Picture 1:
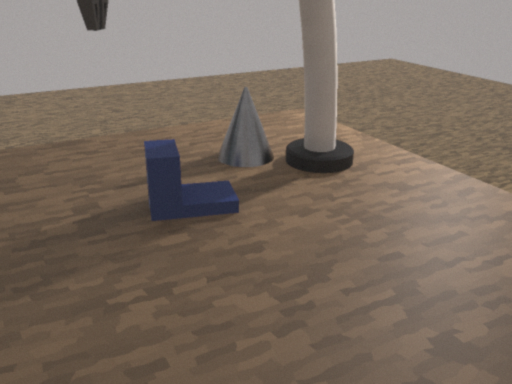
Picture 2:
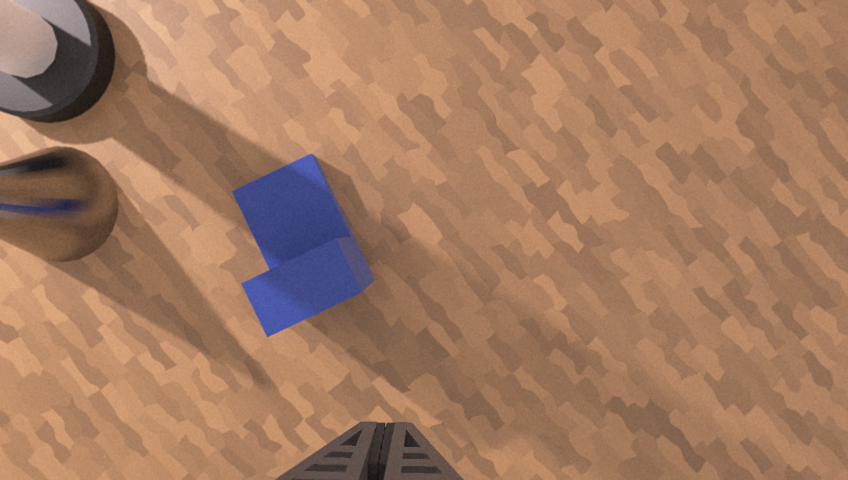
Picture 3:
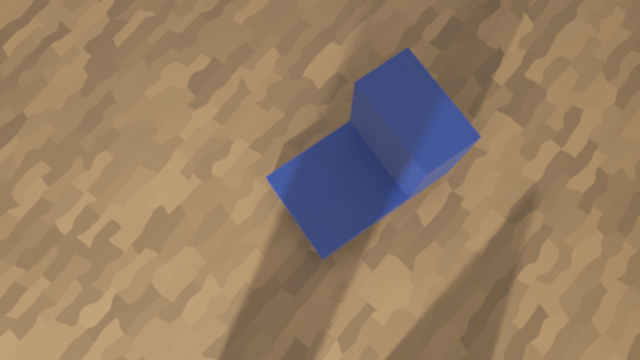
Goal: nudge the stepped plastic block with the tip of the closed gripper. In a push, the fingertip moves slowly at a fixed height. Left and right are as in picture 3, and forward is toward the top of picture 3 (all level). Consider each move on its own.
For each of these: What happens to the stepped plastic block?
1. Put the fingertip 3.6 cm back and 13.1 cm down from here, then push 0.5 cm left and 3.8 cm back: It slides, and turns clockwise by about 25° (seen from above).
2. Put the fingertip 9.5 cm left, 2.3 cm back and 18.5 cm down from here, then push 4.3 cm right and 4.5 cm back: It slides, and turns counterclockwise by about 25° (seen from above).
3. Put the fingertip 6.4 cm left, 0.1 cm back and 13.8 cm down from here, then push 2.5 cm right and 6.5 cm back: It slides, and turns counterclockwise by about 15° (seen from above).
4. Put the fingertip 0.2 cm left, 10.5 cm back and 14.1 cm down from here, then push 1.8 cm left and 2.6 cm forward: It slides along with almost no turn.
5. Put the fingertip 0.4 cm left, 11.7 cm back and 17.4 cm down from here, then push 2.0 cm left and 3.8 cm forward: It slides along with almost no turn.
